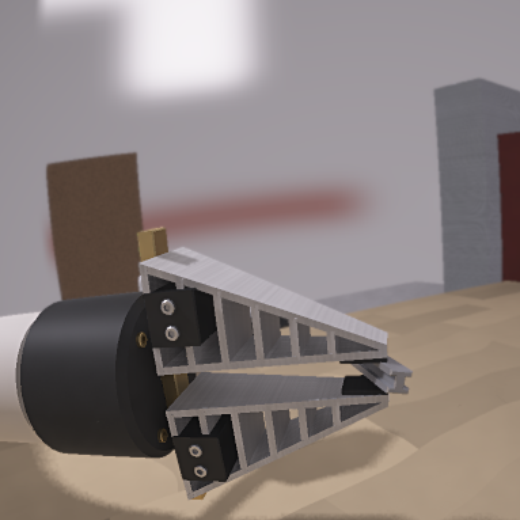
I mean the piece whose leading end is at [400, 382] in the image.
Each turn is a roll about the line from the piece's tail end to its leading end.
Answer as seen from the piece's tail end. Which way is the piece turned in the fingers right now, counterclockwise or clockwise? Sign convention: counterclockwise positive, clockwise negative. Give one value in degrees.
15

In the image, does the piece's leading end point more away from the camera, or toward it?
Toward

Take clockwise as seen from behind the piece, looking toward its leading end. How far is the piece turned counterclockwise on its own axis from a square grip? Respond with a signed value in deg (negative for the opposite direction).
15

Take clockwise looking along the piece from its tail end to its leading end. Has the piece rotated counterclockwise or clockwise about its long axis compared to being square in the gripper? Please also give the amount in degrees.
Counterclockwise, 15°
